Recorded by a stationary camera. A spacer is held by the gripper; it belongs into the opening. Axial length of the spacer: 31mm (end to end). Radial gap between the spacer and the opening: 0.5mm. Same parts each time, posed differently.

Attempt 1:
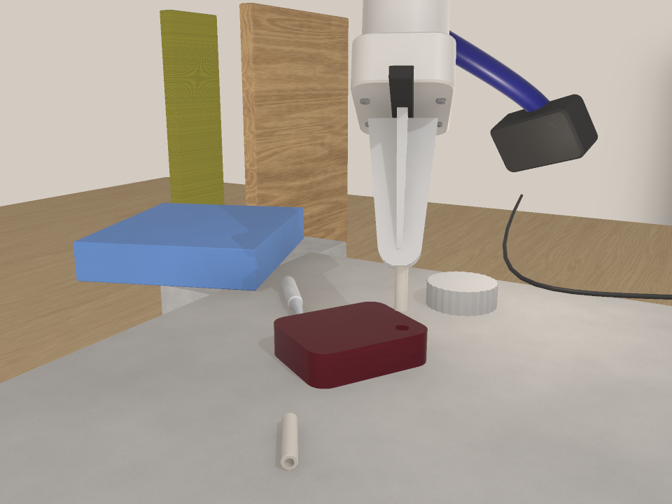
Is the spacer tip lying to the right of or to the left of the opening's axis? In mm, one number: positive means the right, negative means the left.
-1
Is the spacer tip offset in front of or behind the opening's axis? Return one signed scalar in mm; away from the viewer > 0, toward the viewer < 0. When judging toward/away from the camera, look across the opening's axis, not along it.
+4

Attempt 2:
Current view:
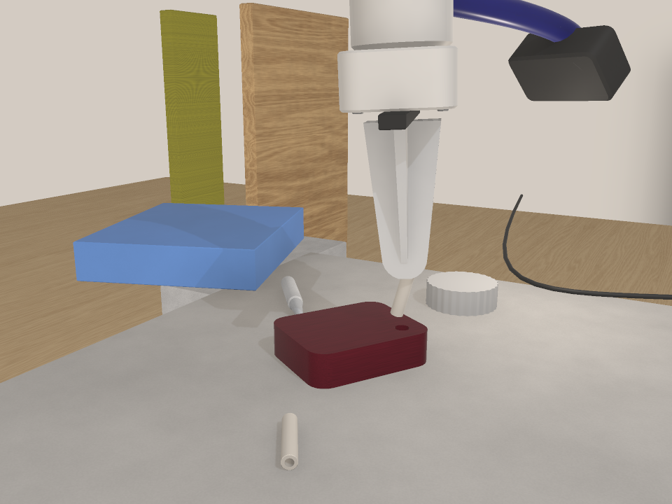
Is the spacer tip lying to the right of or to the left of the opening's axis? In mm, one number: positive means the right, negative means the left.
-3
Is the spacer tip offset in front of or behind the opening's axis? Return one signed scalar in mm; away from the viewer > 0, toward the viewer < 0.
0

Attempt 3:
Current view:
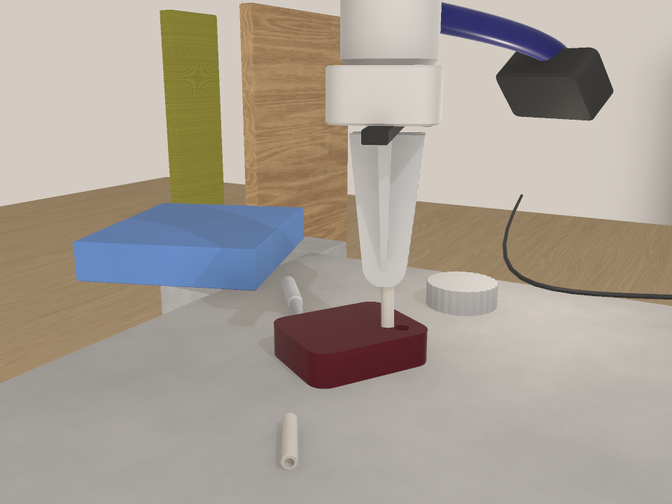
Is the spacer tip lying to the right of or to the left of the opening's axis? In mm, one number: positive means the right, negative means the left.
-7

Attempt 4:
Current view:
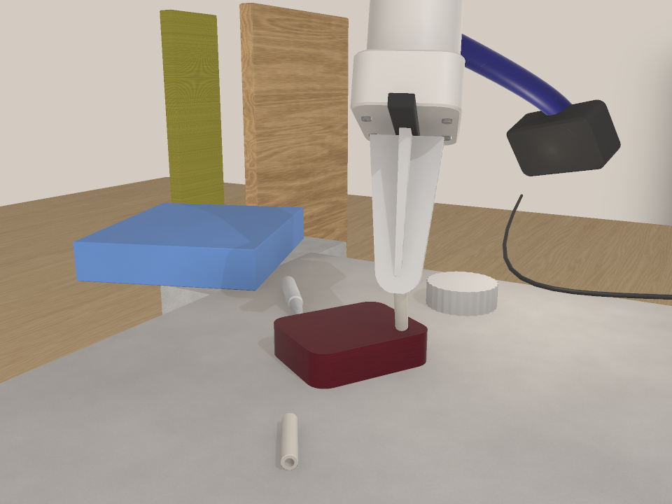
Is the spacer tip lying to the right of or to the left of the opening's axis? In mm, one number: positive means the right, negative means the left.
0
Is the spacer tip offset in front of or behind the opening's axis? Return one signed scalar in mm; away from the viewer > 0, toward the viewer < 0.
-2

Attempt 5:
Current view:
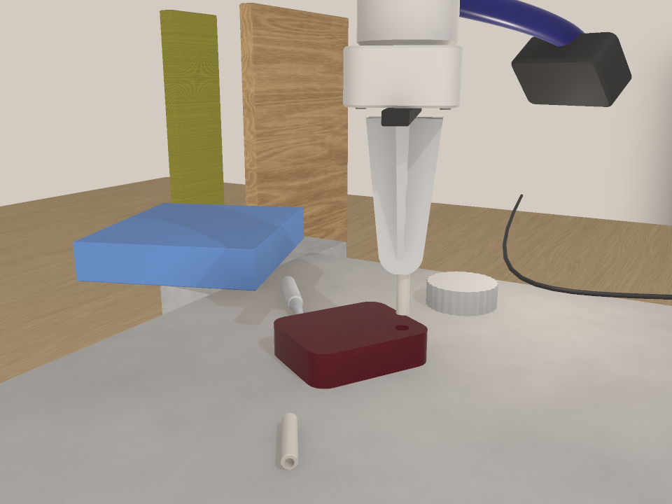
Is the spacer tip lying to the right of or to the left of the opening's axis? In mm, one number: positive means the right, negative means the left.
0
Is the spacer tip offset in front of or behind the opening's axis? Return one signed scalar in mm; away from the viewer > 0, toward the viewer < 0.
0

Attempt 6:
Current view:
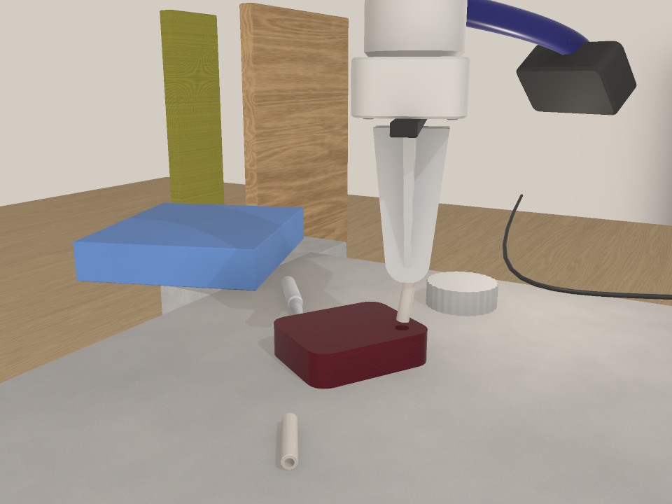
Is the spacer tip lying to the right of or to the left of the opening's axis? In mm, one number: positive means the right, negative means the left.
0
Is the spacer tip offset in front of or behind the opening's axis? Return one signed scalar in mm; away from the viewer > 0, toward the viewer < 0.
+1

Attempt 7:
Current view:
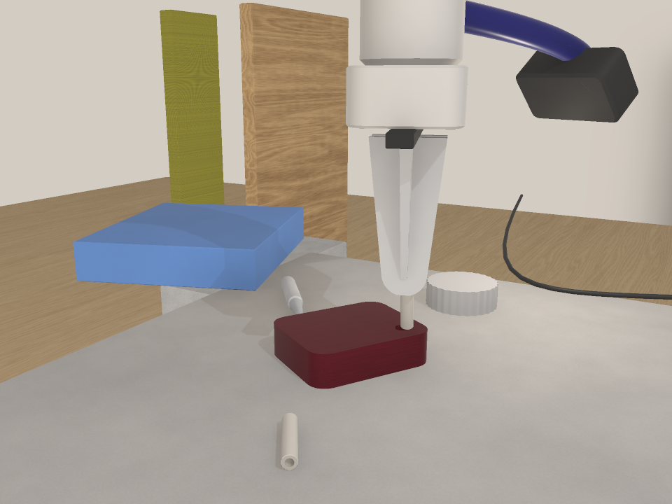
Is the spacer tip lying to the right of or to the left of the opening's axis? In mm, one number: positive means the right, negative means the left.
+2
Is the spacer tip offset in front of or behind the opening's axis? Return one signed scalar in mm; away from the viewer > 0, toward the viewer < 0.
0

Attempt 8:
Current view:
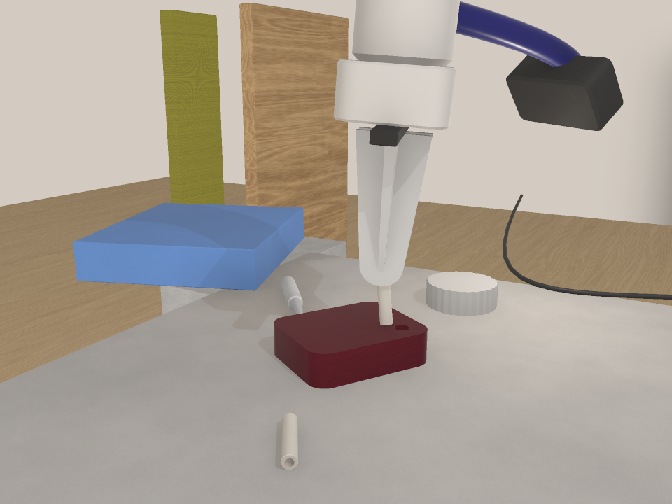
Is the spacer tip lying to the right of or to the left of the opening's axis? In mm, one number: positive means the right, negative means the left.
-8
